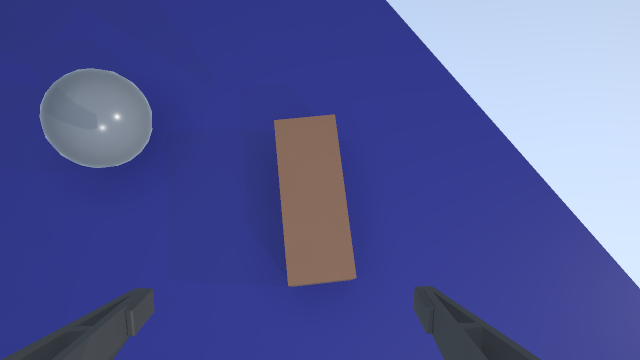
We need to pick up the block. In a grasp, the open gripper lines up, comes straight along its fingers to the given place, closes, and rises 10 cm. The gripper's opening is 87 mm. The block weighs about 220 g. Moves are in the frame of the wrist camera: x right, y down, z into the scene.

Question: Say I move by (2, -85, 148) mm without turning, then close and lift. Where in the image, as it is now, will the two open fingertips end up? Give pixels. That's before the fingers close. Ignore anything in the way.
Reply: (245, 117) and (367, 117)

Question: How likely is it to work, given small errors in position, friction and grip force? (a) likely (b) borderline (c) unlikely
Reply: b

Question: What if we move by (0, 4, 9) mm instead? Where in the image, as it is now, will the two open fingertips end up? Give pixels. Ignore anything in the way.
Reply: (164, 302) and (407, 300)

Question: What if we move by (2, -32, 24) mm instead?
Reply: (186, 200) and (405, 199)

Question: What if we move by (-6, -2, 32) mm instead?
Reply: (172, 271) and (381, 270)

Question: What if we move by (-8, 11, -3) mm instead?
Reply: (124, 338) and (391, 335)
